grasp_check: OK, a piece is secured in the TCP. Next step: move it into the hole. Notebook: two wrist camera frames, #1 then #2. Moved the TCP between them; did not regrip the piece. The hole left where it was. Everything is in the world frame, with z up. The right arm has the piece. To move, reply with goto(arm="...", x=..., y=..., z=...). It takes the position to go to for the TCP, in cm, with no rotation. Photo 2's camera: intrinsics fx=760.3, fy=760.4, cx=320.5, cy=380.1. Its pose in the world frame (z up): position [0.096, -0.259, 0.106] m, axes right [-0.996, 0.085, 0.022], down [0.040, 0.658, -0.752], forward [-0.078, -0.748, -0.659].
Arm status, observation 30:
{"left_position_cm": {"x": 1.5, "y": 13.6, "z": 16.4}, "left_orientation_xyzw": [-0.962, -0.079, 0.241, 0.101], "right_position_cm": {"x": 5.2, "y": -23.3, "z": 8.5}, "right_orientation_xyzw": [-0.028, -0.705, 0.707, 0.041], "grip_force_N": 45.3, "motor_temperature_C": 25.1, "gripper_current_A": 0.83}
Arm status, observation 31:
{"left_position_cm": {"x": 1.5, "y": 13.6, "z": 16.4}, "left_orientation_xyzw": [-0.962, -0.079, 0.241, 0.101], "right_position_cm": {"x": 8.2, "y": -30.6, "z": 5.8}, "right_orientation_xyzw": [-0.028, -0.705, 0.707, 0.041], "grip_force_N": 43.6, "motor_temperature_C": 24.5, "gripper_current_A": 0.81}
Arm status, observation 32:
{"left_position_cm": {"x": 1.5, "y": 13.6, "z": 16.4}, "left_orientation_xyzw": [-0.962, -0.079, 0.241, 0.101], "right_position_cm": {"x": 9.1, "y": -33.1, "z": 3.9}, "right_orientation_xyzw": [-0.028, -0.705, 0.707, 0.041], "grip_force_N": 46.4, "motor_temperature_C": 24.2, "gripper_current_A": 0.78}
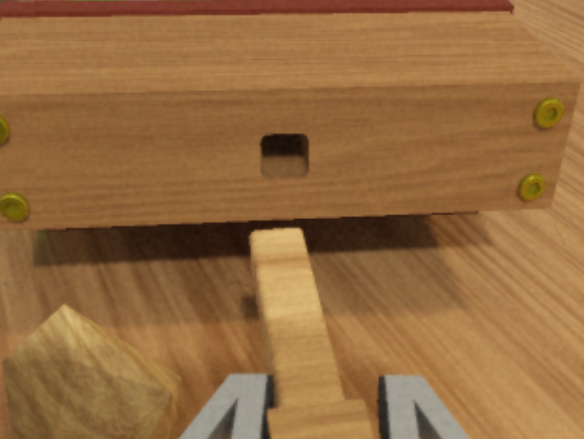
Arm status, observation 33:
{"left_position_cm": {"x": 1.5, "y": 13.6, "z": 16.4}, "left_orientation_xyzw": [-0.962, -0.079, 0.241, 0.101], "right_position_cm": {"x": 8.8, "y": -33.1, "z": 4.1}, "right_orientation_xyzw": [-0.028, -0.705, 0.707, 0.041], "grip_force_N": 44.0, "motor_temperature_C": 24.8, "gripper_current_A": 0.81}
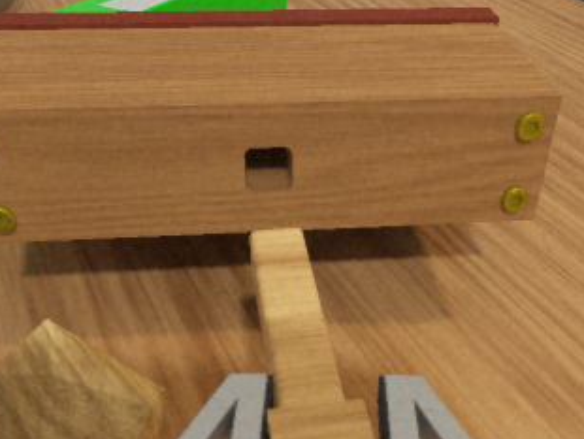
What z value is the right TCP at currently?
4.1

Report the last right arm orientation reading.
[-0.028, -0.705, 0.707, 0.041]
